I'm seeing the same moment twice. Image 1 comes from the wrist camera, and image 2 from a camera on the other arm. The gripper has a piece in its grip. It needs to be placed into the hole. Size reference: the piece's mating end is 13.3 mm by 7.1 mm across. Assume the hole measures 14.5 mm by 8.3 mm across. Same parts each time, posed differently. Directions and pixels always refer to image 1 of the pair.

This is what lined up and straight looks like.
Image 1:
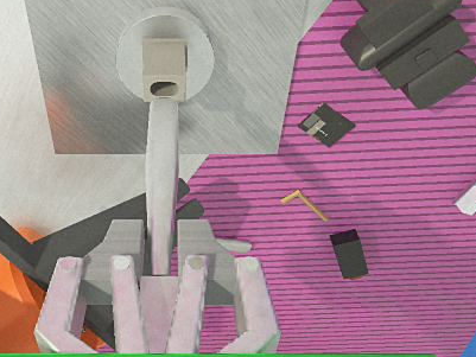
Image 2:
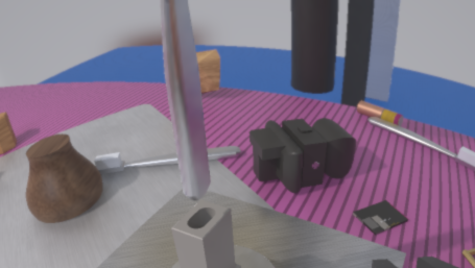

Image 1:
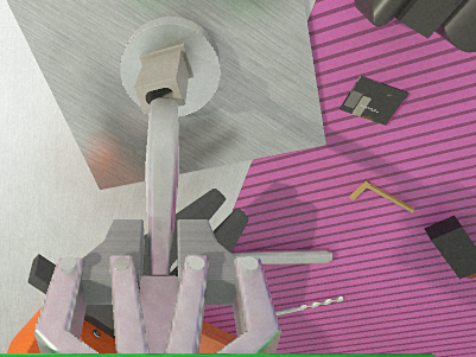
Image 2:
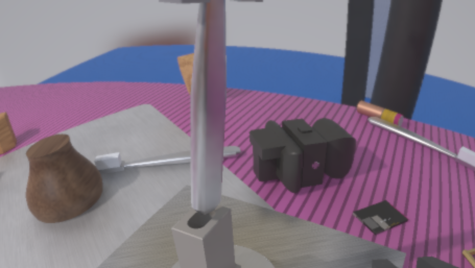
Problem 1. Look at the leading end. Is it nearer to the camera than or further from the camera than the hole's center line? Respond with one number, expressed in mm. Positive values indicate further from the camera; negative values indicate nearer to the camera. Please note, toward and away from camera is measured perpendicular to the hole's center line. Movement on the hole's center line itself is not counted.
0.2
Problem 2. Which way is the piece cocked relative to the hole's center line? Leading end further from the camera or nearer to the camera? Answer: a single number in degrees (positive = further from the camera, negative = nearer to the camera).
-3
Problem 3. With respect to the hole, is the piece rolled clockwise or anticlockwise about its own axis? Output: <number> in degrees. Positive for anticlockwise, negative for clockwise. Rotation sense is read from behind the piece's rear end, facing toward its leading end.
-18
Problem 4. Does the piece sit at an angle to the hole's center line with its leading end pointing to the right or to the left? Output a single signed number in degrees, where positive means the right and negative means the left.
-6
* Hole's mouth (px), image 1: [159, 96]
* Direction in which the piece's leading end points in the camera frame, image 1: [0.00, -0.59, 0.81]

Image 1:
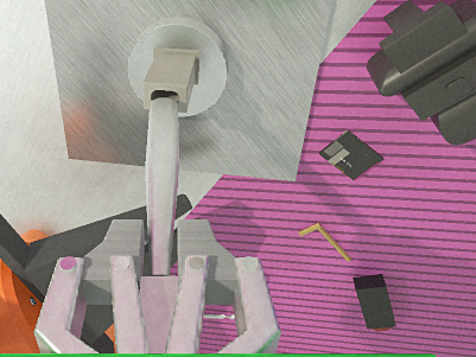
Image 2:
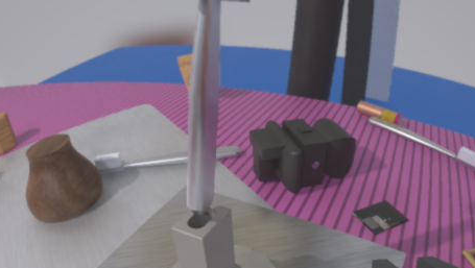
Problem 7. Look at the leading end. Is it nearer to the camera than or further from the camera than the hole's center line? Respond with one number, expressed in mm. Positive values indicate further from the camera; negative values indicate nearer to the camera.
-0.1
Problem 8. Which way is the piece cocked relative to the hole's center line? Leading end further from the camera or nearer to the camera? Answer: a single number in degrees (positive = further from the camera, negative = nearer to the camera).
0
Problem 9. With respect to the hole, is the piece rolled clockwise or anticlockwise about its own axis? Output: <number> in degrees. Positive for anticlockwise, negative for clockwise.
0
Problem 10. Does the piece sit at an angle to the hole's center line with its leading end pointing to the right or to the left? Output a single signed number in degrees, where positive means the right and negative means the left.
-9
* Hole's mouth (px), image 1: [165, 97]
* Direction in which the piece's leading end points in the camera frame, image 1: [0.00, -0.59, 0.81]

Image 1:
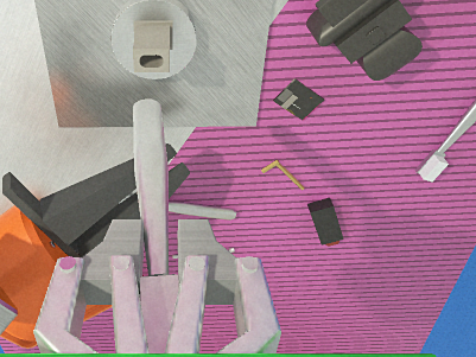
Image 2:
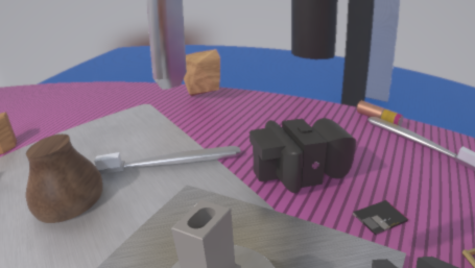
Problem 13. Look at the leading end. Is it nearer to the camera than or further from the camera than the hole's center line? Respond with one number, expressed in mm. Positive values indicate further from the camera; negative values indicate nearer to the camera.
-5.3
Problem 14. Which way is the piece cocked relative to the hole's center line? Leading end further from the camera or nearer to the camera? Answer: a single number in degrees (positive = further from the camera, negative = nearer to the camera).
1
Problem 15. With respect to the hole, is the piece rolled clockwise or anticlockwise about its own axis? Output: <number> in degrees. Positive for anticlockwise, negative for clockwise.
0
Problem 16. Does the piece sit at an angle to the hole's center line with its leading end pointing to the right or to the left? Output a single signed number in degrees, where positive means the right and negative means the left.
-5
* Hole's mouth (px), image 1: [151, 61]
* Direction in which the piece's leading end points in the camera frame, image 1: [-0.08, -0.57, 0.81]

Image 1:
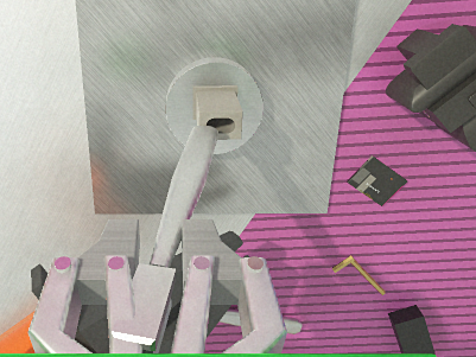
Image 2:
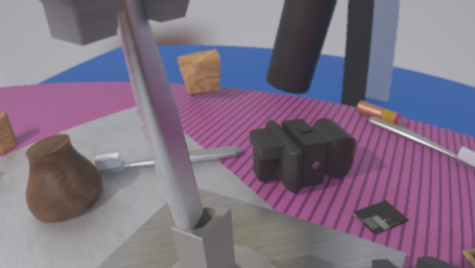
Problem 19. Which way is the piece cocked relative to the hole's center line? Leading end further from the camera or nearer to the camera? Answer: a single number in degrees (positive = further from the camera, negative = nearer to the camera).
-1
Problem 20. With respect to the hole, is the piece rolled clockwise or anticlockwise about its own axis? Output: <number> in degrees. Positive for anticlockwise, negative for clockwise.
-1
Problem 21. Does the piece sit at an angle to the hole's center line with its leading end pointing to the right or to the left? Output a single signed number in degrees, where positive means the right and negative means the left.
12
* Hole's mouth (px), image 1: [220, 125]
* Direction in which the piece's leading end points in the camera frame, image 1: [0.21, -0.42, 0.88]
